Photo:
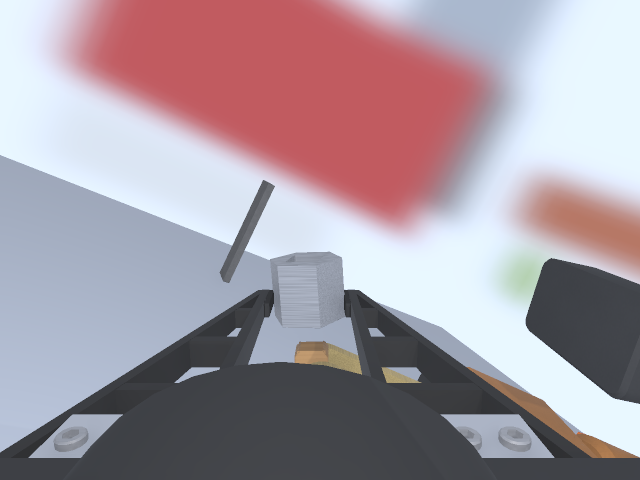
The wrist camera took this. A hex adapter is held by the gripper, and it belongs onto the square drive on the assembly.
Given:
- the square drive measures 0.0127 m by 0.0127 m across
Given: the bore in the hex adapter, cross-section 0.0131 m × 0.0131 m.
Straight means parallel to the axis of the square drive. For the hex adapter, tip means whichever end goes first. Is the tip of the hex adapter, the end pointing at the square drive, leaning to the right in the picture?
Yes
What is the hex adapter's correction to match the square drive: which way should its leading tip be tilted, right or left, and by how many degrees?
Left, 2 degrees
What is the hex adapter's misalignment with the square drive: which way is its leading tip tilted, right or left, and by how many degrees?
Right, 2 degrees
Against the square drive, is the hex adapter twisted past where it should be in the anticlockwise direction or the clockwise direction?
clockwise
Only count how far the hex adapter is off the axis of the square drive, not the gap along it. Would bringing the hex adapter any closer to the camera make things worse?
No
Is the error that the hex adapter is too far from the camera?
Yes
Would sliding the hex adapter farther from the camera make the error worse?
Yes
